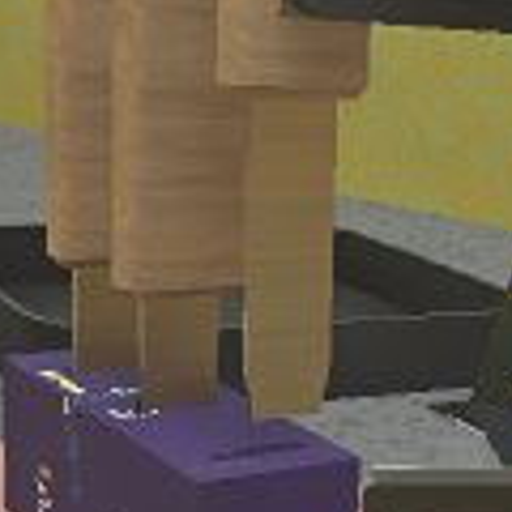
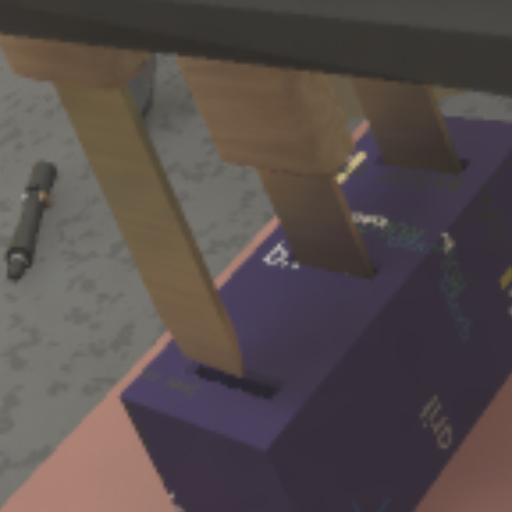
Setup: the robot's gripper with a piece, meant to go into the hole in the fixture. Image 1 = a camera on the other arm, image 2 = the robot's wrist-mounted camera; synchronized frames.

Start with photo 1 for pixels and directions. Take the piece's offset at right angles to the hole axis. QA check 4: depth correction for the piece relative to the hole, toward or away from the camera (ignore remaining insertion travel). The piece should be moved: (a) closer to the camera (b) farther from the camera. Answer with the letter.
b

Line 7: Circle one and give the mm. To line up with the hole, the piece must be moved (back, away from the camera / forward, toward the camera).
Back, away from the camera, 2 mm

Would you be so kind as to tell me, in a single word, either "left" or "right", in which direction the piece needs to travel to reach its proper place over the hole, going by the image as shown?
left

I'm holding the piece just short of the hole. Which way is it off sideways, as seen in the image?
Right.

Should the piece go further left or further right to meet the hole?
left
